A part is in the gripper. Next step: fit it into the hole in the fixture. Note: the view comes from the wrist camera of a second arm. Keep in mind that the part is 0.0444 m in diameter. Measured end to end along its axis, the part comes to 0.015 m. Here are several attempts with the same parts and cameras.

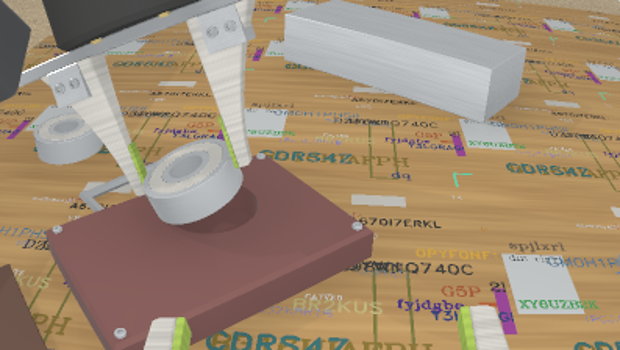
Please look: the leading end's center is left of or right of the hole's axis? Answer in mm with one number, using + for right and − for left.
-5.6
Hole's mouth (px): [212, 206]

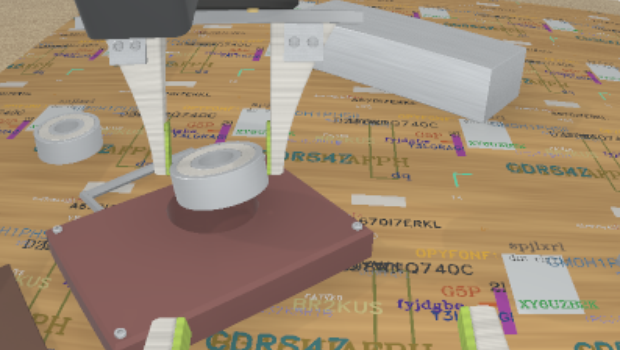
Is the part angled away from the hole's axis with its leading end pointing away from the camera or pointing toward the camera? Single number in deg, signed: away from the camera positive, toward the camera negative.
-9
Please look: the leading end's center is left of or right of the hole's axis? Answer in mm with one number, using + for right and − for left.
5.5
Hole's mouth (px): [212, 206]

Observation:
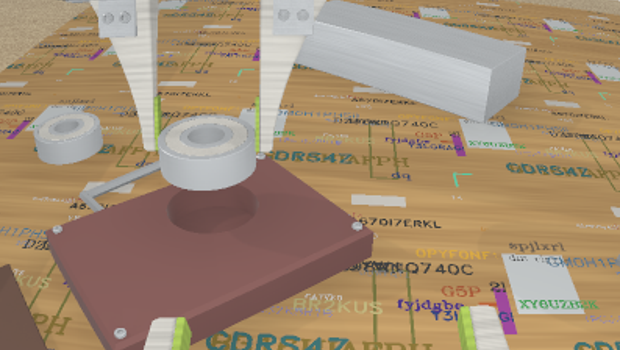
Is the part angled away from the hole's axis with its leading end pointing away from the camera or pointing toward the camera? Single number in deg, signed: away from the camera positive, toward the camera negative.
0
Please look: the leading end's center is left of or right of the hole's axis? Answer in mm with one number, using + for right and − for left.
0.0
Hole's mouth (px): [212, 206]

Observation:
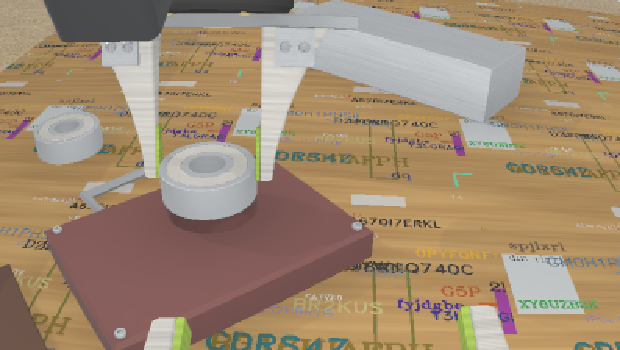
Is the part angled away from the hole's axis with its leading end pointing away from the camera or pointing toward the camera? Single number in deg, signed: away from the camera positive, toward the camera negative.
0
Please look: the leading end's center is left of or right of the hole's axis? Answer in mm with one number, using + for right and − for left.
-0.7
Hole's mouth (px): [212, 206]

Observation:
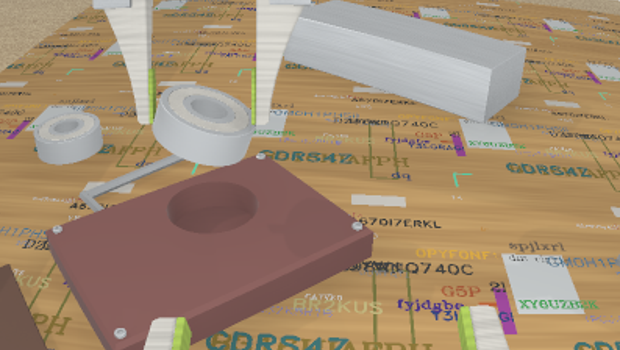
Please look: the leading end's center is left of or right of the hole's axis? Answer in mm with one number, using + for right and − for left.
-3.0
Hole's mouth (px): [212, 206]

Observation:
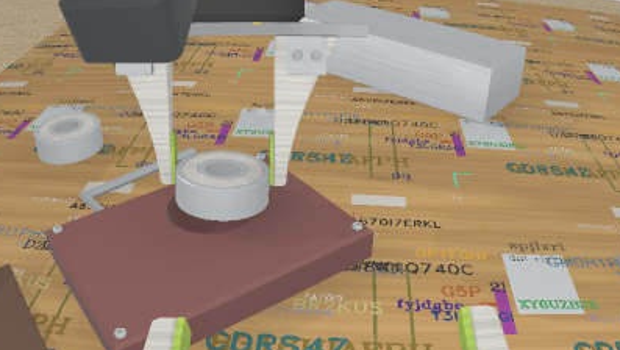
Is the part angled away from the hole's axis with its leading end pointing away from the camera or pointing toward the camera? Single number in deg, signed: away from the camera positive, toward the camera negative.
-6
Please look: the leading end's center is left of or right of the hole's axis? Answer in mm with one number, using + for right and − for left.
5.0
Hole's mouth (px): [212, 206]

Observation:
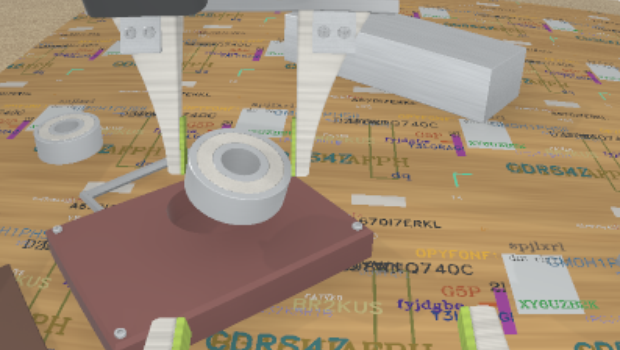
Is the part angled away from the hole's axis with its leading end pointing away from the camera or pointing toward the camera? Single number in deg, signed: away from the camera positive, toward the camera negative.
13
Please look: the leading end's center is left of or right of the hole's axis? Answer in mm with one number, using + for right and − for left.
10.9
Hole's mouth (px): [212, 206]

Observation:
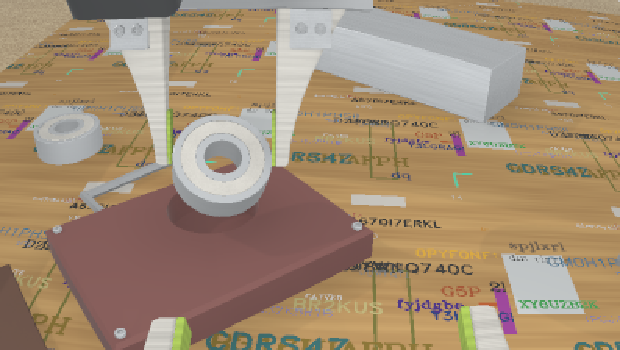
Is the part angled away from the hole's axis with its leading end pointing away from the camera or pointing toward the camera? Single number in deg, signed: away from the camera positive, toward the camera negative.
33
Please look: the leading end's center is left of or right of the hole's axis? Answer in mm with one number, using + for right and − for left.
4.9
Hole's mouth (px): [212, 206]
